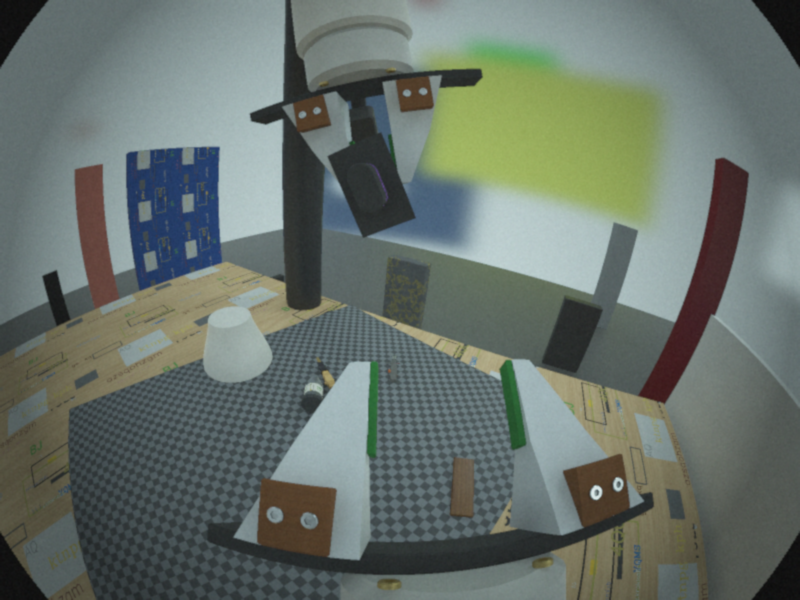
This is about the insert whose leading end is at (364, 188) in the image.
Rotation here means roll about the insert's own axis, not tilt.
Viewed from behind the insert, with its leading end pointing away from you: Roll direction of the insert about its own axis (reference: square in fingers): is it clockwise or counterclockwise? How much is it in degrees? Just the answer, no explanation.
Clockwise, 13 deg
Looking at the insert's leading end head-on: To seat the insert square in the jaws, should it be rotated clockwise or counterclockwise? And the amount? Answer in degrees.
Clockwise, 13 deg
